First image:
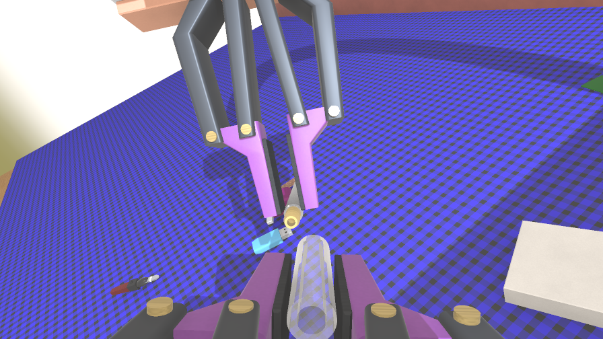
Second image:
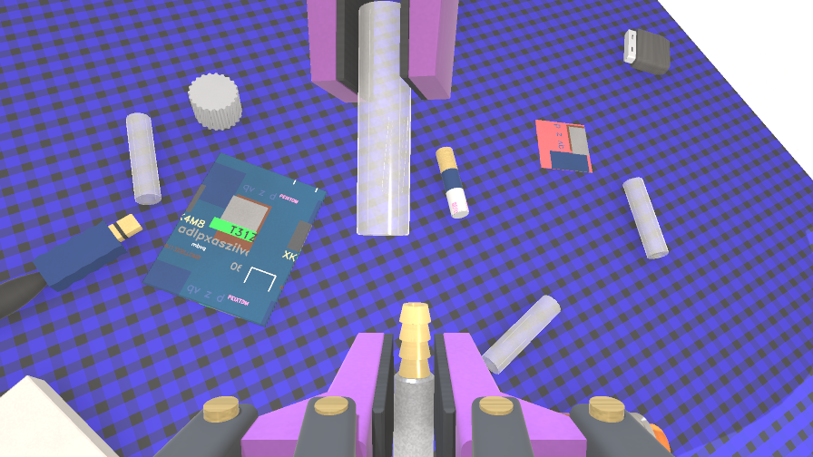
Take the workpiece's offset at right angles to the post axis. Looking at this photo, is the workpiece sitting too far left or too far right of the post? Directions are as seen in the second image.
It's sitting too far left.

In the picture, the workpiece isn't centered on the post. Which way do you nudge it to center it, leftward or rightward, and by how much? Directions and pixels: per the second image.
Rightward, 7.5 mm

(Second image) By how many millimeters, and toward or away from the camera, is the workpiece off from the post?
8.7 mm away from the camera.
